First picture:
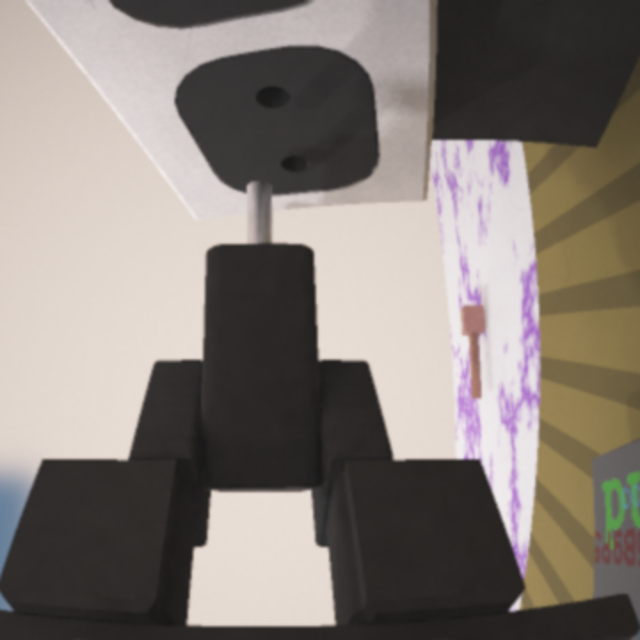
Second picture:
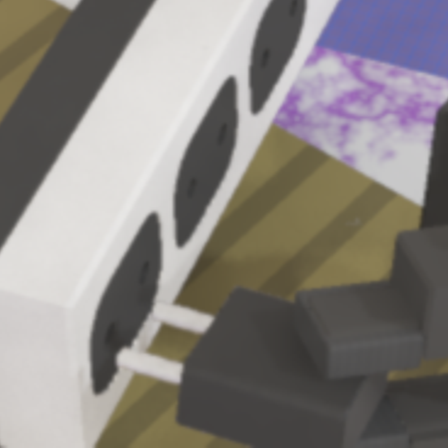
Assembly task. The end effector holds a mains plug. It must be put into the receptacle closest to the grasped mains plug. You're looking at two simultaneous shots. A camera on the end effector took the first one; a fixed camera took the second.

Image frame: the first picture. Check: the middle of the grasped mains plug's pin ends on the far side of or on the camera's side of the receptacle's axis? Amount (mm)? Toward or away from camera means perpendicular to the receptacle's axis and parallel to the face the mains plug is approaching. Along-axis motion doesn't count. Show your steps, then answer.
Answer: The first picture: tip at (259, 213), receptacle at (284, 133)
The second picture: tip at (137, 332), receptacle at (127, 303)
Let g be the gap along the axis, d the offset away from the first picture's camera, and s the offset to the right in the first picture
s ≈ -4.4 mm
In the first picture it looks 15.9 mm out along the axis: 0.75 g + 0.66 d + 0.02 s = 15.9
In the second picture it looks 3.9 mm out along the axis: 0.96 g - 0.23 d + 0.18 s = 3.9
Solving: g = 8.4 mm, d = 14.7 mm
Answer: Far side, 14.7 mm

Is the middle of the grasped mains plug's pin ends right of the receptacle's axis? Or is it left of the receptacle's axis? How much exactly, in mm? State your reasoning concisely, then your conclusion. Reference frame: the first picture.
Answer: Tip at (259, 213), receptacle at (284, 133)
Gap along the axis ≈ 8.4 mm
Pushed straight in, it lands at (260, 179)
Its miss has a component of 23.7 px left
Scale that way ≈ 5.37 px/mm
Offset = 23.7 / 5.37 = 4.4 mm
Answer: Left, 4.4 mm

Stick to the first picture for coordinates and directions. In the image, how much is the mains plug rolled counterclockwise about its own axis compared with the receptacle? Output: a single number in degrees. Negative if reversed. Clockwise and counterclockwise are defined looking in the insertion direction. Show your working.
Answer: Across its tip, its midline runs from (248, 213) to (270, 213)
Matched to the receptacle, that would run from (249, 215) to (270, 212)
So it's rolled about 14° clockwise
Answer: -14

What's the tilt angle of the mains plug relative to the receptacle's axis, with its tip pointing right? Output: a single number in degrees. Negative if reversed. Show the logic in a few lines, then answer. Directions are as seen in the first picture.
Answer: Tip at (259, 213)
50 mm back along its center line: (261, 477)
If it were straight, that would be at (253, 477)
The difference has a component of 7.8 px right
At about 5.96 px/mm, that's 7.8 / 5.96 = 1.3 mm
Its back end leans asin(1.3 / 50) = 1° that way, so its tip points left
Answer: -1

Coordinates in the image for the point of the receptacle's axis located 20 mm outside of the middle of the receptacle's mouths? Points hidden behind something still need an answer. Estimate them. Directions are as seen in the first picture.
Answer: (285, 226)

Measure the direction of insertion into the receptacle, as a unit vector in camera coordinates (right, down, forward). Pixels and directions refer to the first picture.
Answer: [0.02, -0.99, 0.12]

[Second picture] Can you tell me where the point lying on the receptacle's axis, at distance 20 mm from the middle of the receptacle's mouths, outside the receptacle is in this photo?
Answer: (211, 327)

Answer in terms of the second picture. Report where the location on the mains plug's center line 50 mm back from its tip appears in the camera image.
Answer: (356, 398)

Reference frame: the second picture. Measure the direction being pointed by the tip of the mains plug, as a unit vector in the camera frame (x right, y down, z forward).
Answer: [-0.94, -0.24, 0.23]

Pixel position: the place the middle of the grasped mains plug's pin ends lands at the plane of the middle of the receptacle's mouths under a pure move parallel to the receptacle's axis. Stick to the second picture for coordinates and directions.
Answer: (101, 322)

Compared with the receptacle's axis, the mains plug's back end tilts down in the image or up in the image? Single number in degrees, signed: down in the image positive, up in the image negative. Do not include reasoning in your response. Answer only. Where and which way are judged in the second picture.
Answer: 1

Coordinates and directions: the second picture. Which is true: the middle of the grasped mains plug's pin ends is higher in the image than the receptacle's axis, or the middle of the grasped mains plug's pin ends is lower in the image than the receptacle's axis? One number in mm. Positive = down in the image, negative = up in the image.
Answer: 5.5

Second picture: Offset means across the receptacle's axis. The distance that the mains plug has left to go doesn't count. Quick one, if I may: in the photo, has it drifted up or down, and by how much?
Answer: Down, 5.5 mm
